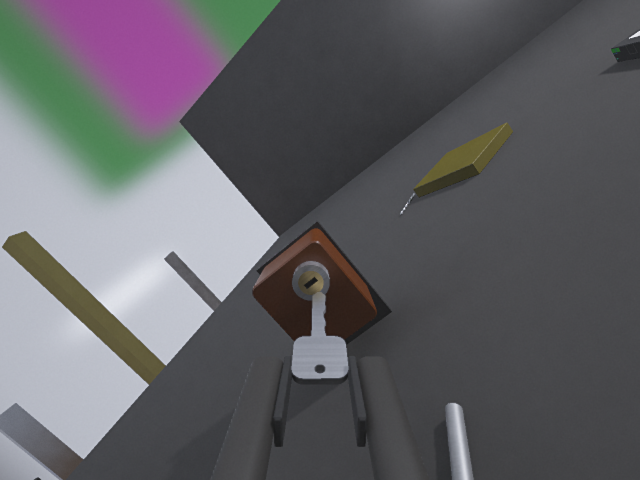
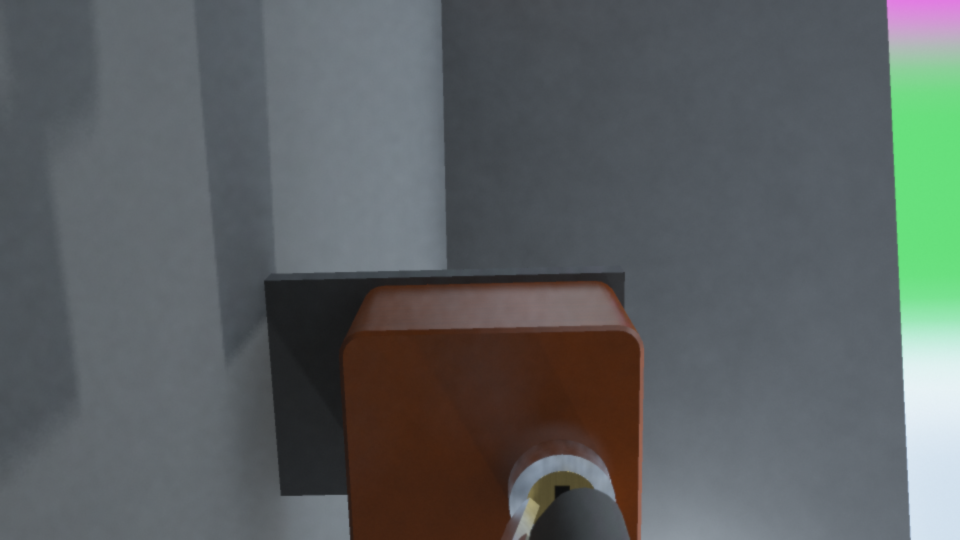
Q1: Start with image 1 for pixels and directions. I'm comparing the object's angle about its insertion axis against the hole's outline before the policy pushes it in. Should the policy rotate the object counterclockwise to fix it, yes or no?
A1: Yes.

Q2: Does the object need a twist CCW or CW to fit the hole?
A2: It needs a 39° twist CCW.

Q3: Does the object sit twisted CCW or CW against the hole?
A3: It sits twisted 39° CW.

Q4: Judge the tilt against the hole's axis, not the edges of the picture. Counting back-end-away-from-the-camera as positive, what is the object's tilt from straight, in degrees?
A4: 13 degrees

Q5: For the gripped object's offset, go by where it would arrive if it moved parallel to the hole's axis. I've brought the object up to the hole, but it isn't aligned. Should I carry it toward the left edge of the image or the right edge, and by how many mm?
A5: The left edge, 4.3 mm

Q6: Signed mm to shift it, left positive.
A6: 4.3 mm

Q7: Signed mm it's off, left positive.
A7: -4.3 mm

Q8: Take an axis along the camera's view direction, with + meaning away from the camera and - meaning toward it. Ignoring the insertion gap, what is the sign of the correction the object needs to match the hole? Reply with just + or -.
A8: -

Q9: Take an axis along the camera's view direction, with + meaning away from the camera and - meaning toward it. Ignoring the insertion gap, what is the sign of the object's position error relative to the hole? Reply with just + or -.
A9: +
